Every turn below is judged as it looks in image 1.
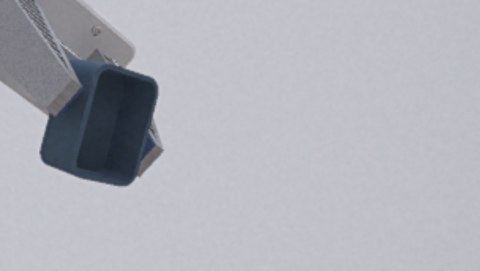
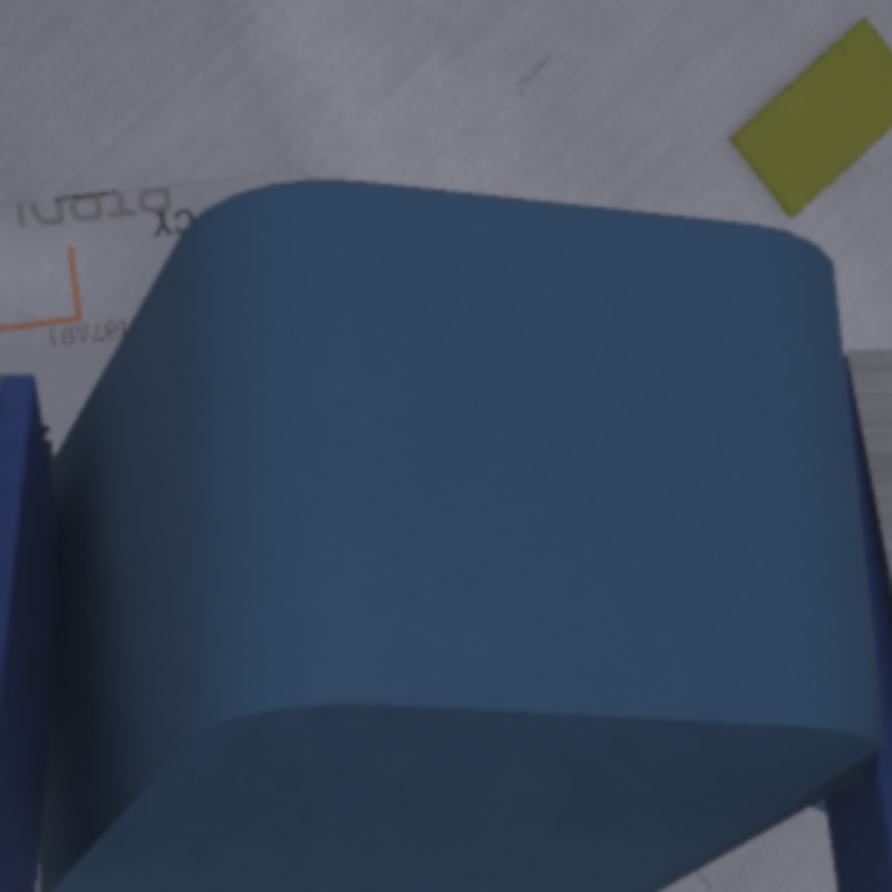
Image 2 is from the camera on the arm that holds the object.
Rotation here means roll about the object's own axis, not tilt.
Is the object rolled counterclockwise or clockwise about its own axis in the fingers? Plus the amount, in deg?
19.1 degrees counterclockwise

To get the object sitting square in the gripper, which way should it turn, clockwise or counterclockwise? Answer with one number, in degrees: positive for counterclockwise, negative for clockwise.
-19.1
